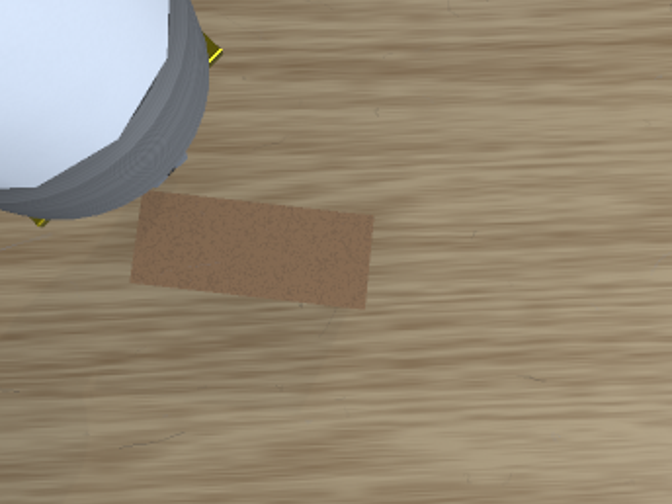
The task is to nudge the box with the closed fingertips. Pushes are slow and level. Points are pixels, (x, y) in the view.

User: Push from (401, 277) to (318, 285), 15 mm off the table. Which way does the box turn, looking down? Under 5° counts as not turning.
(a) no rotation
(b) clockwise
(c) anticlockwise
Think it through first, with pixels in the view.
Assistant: In the view, it goes mostly left.
The center of mass is at (256, 252).
The push's line passes below the center of mass.
Pushing left, below the center of mass, turns it clockwise.
Answer: b
